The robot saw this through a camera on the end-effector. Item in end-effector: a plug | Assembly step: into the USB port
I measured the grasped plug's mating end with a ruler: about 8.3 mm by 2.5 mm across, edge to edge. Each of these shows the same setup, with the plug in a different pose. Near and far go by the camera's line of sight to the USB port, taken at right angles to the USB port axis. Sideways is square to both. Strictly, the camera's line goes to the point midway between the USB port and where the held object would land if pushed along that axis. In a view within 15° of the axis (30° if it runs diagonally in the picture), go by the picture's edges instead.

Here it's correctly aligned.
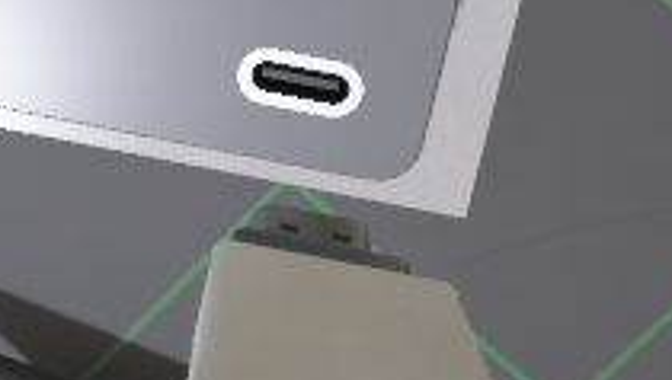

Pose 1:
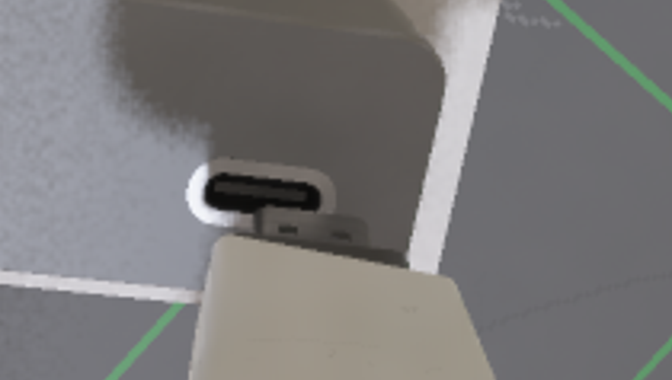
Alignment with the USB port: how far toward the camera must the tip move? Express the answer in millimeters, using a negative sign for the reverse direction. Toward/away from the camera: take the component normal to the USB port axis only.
3
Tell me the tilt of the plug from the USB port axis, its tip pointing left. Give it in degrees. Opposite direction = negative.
-10
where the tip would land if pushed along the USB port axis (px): [304, 214]
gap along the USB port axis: 2 mm

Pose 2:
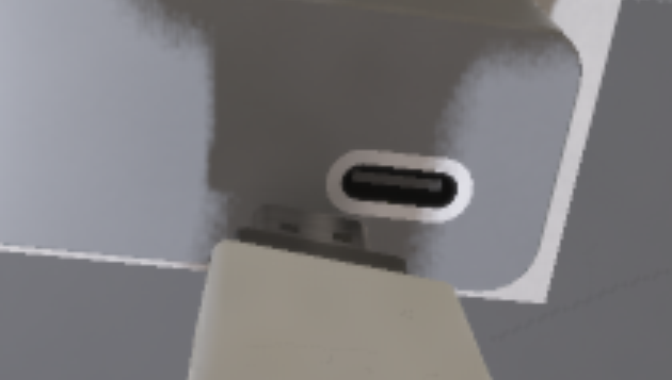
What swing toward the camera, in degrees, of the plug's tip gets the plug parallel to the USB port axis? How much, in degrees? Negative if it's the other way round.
5
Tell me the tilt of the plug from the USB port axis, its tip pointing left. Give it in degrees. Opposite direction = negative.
-8
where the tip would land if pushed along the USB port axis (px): [306, 215]
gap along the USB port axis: 2 mm

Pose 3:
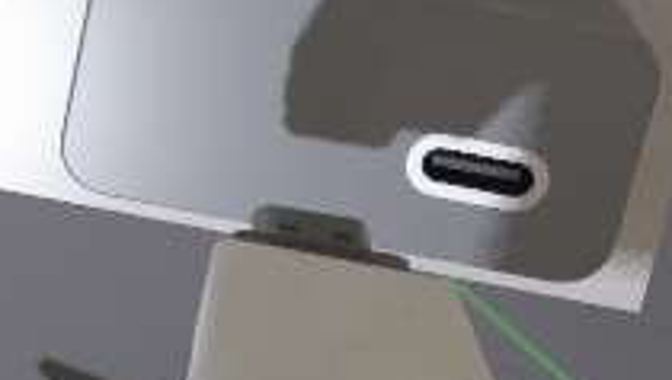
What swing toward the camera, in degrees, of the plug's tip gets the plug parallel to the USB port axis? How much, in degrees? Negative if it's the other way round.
0
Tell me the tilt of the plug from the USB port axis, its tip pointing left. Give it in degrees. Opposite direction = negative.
0
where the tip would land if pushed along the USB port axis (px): [306, 172]
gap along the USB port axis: 9 mm

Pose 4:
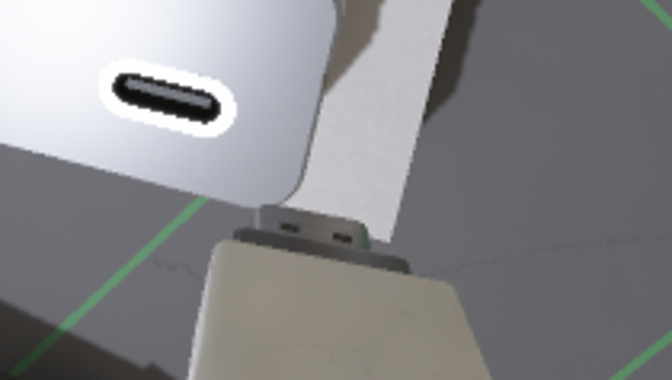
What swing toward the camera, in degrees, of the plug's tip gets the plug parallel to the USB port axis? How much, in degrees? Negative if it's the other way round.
6
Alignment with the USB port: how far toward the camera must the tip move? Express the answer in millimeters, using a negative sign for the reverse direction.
0
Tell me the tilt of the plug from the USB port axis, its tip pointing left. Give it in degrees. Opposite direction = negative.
7
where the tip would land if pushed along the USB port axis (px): [326, 150]
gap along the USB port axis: 11 mm

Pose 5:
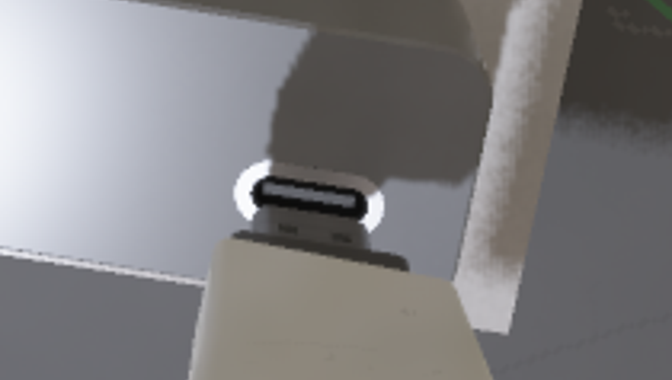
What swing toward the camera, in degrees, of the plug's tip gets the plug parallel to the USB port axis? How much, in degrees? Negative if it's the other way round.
0
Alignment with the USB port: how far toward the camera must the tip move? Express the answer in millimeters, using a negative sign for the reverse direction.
0
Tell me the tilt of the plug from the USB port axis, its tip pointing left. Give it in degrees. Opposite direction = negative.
0
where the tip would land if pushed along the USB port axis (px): [307, 199]
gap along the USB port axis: 4 mm

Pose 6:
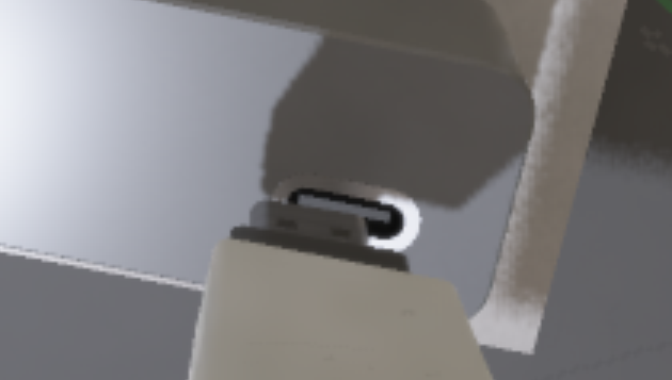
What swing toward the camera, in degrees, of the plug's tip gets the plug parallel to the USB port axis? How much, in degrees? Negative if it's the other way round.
-1
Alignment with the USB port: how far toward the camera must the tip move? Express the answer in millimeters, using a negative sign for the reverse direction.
-1
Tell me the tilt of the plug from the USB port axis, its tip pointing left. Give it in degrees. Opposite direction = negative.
0
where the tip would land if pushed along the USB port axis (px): [307, 204]
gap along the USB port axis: 2 mm

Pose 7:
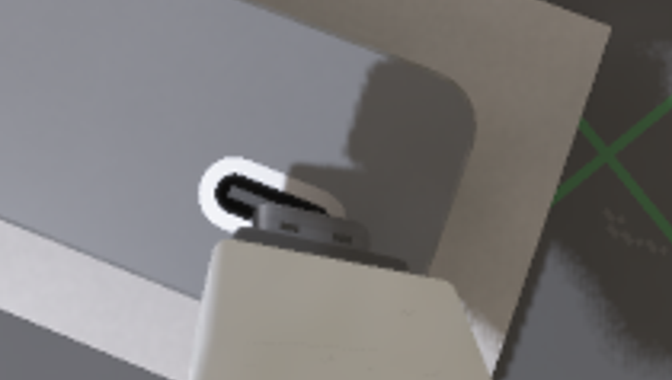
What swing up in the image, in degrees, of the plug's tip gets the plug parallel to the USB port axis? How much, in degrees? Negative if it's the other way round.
-22
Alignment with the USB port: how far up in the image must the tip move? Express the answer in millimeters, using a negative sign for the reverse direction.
1
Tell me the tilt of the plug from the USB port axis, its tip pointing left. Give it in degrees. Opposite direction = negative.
2
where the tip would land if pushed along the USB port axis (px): [310, 225]
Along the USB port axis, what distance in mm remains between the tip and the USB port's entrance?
Unclear from nearly end-on: probably 0 to 8 mm. A side view would help.
